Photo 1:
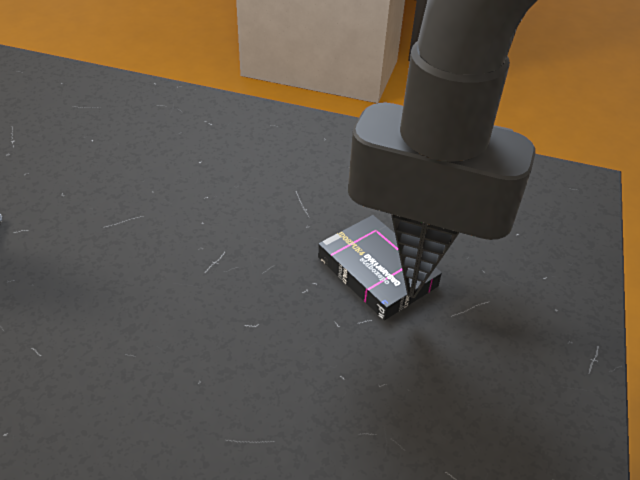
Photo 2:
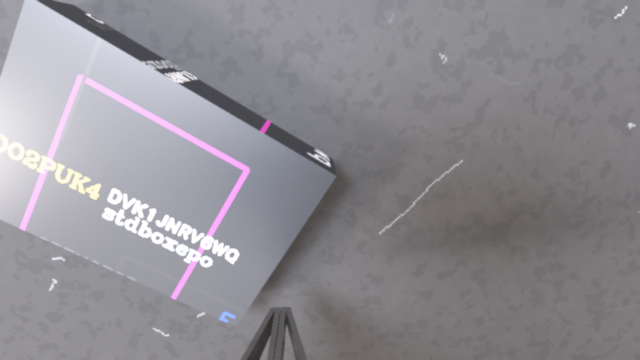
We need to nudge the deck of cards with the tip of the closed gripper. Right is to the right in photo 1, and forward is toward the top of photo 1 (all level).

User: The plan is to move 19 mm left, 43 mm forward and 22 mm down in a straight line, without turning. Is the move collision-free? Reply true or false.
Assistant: false
